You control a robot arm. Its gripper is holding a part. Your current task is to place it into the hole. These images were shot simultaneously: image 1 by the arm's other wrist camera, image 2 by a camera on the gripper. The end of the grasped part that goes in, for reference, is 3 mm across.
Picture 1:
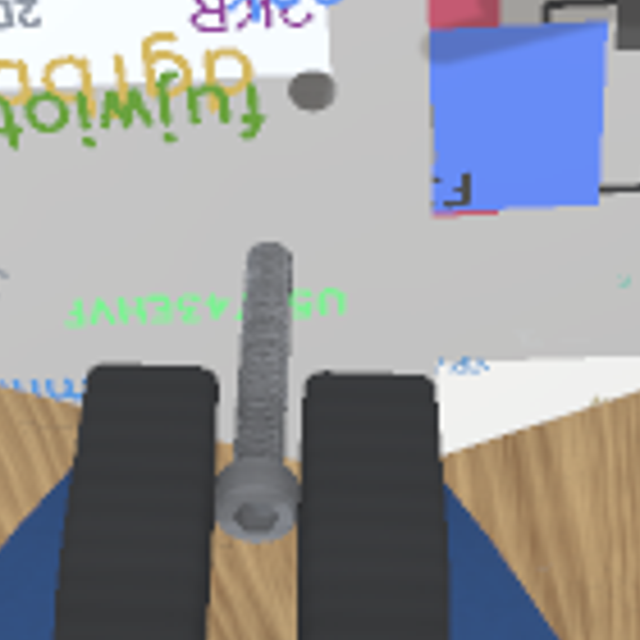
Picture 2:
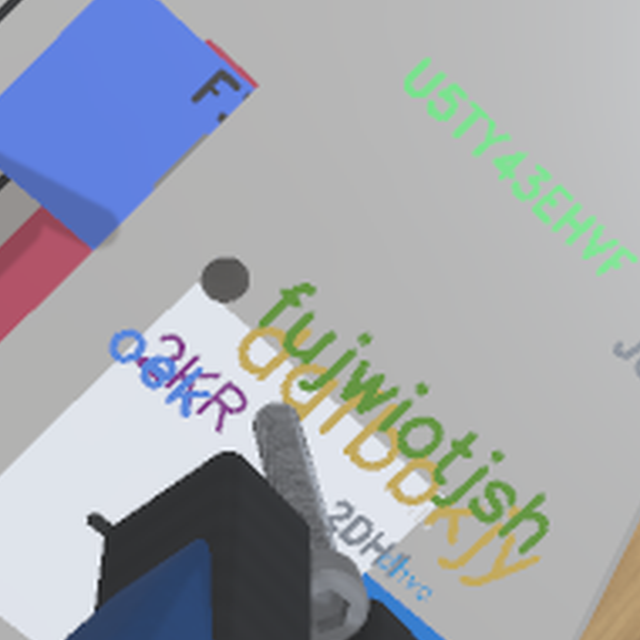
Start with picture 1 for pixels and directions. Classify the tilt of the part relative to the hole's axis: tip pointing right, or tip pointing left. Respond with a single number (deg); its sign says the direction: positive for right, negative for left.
+1
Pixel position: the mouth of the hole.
(312, 91)
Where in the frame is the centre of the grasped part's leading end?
(269, 258)
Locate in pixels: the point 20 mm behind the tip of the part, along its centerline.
(257, 487)
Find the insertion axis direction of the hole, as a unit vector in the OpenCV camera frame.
[0.04, -0.73, 0.68]
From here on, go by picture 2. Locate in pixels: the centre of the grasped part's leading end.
(276, 422)
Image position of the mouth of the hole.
(225, 279)
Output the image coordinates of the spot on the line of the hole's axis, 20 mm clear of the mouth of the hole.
(255, 407)
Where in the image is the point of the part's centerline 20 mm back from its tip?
(319, 588)
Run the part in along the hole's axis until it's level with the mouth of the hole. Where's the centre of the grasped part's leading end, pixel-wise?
(247, 306)
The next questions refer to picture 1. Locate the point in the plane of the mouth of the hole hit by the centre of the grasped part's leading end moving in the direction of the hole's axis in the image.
(275, 88)
